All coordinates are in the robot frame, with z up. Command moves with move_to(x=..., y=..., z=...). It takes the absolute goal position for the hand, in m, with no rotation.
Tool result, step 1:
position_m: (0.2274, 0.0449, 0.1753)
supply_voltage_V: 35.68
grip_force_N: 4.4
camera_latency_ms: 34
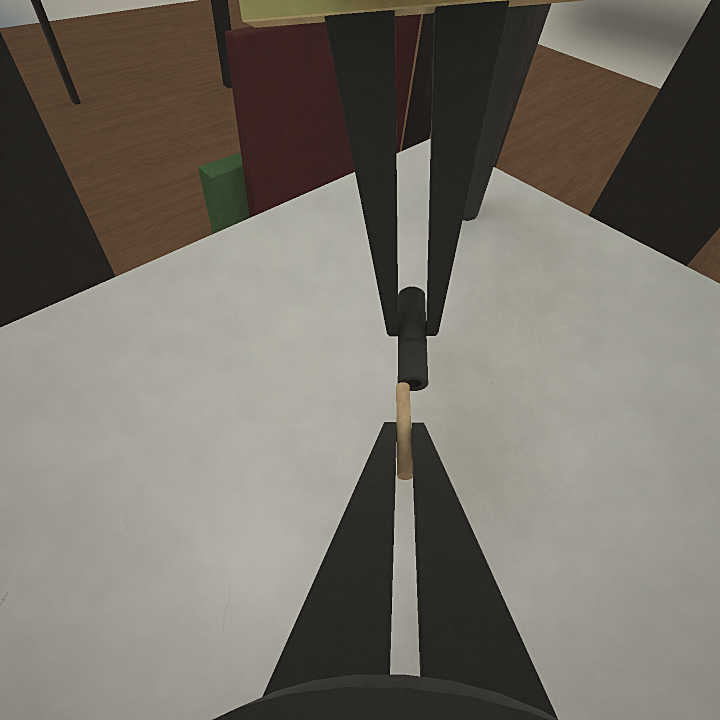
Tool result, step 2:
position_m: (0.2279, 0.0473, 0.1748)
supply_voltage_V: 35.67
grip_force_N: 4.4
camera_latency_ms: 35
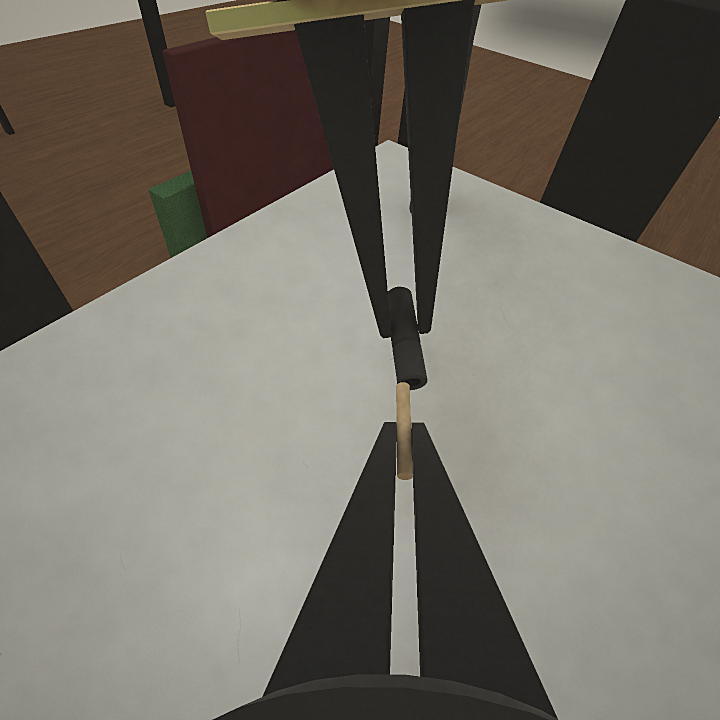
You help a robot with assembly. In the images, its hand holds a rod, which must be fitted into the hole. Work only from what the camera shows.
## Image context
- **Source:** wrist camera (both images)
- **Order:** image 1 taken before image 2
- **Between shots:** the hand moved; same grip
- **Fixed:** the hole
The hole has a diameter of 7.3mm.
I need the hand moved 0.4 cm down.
move_to(x=0.2279, y=0.0473, z=0.1708)
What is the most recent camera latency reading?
35 ms
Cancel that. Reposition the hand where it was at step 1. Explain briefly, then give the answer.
Now at (0.2279, 0.0473, 0.1748)
Move by (-0.0005, -0.0024, 0.0005)
x: 0.2279 - 0.0005 = 0.2274
y: 0.0473 - 0.0024 = 0.0449
z: 0.1748 + 0.0005 = 0.1753
Final answer: move_to(x=0.2274, y=0.0449, z=0.1753)
